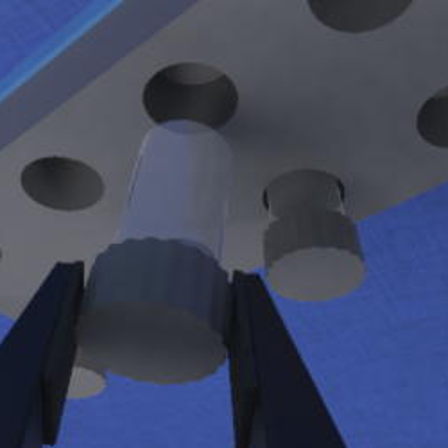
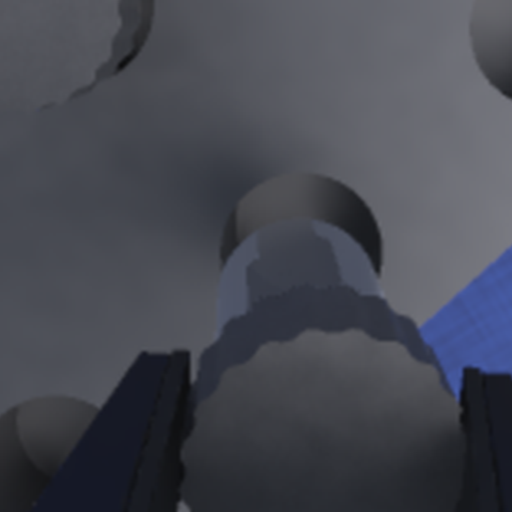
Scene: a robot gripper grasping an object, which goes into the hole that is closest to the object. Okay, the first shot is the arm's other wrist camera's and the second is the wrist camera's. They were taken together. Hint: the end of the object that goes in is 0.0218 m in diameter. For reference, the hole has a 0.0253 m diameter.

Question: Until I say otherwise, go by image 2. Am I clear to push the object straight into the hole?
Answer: No. Tilt the object's back end 6° left and 3° up in the image, pivoting on its tip. Then slide it straight in.
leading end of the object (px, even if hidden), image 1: (187, 152)
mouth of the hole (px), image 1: (190, 100)
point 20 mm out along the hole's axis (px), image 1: (188, 155)
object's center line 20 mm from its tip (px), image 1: (174, 216)
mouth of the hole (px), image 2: (301, 252)
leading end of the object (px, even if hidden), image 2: (297, 293)
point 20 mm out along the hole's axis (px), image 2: (294, 287)
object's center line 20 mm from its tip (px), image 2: (307, 348)
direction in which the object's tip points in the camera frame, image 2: [-0.15, -0.13, 0.98]
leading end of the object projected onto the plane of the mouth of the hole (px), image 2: (304, 258)
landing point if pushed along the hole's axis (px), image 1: (188, 98)
